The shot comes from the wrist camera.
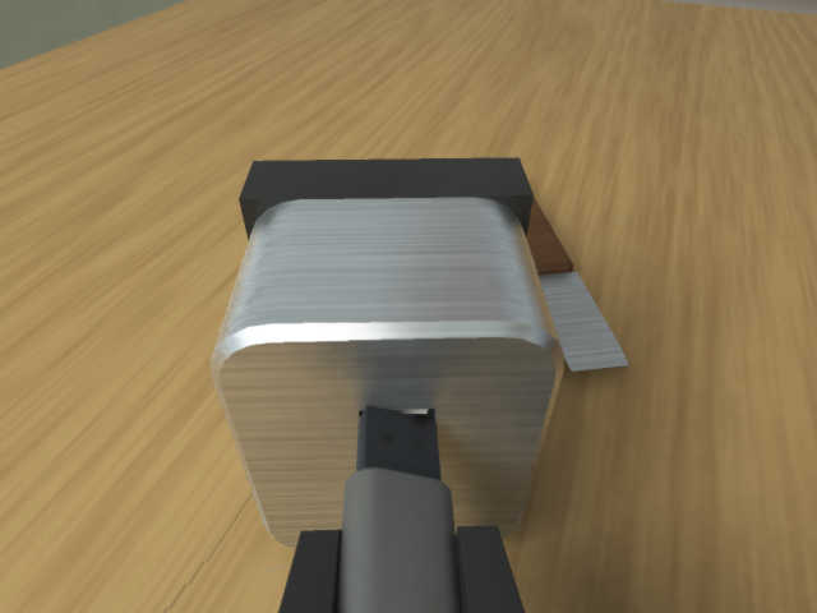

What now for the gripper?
Roll the grasped USB connector 22° anticlockwise, as seen from its back end. Then guide it straight in.

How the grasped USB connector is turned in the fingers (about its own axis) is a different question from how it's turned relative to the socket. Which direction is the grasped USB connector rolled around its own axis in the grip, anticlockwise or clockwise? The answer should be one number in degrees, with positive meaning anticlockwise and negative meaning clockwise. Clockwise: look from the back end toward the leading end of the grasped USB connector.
-22

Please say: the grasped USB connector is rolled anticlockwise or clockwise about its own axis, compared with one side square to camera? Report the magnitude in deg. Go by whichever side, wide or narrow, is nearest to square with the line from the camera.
Clockwise, 22°
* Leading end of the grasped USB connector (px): [397, 420]
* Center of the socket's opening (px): [397, 419]
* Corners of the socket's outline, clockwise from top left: [358, 410], [436, 408], [435, 427], [360, 429]
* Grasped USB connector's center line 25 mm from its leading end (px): [400, 578]
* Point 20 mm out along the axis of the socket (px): [400, 539]
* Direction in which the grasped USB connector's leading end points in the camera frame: [-0.03, -0.66, 0.75]

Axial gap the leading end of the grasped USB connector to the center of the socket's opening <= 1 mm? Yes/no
Yes
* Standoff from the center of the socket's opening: 0.2 mm
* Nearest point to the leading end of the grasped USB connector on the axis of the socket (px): [397, 420]
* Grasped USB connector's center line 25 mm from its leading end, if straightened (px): [400, 579]
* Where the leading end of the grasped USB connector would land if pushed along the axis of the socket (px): [397, 419]
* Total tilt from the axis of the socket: 1°
